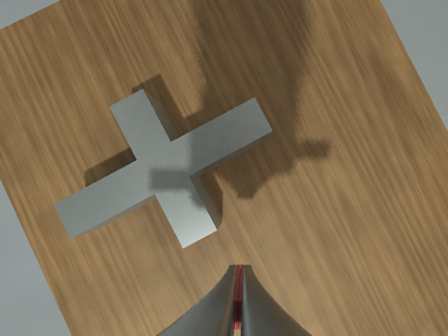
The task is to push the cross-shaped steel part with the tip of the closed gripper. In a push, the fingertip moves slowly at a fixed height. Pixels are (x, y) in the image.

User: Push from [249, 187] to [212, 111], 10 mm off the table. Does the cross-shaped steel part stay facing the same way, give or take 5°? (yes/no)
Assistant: no
